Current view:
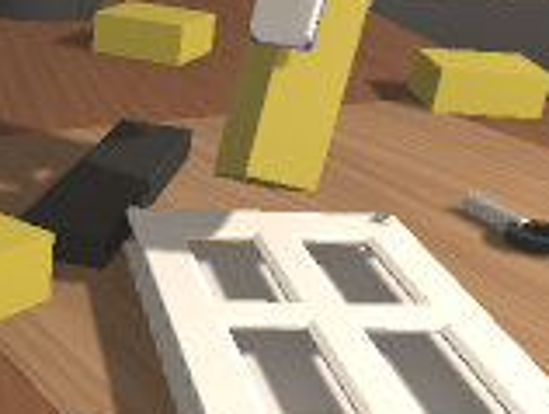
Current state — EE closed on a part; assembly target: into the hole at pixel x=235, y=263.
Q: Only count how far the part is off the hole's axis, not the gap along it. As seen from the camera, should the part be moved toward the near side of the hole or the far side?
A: near
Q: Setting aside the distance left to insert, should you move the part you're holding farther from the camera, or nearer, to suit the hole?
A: Nearer
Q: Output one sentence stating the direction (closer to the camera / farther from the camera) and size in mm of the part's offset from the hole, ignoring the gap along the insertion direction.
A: The part is 16.1 mm farther from the camera.
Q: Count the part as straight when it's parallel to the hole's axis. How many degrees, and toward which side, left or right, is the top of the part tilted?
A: 6 degrees, right
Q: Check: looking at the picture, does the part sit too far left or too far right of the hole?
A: Too far right
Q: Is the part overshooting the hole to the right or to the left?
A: right
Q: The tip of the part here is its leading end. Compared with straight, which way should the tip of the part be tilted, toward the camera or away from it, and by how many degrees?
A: Away from the camera, 20°
